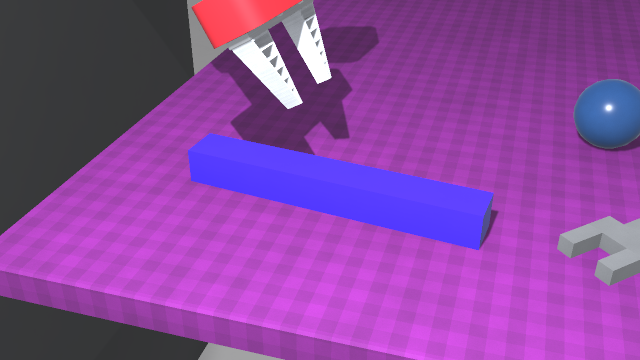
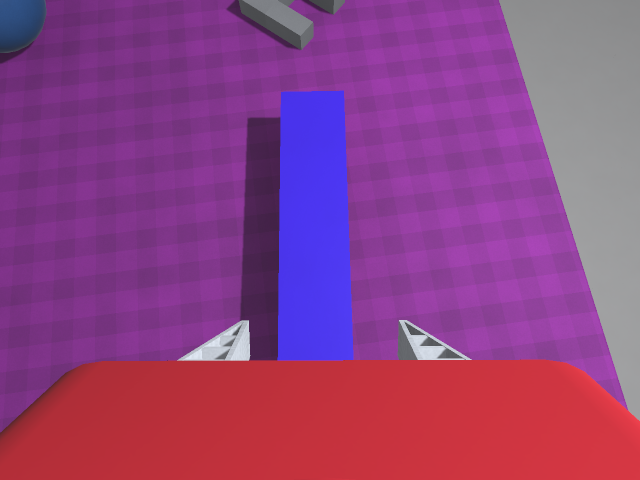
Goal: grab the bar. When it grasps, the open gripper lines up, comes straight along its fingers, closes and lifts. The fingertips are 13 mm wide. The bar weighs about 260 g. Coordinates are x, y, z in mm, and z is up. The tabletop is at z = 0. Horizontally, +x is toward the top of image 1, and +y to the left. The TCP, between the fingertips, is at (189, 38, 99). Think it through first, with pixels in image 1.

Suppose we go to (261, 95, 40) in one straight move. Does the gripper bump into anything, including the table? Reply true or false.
Path of the gripper's tip: (310, 92) to (249, 120)
Height above the table: 99 mm to 40 mm
Nothing is in the way.
Answer: false
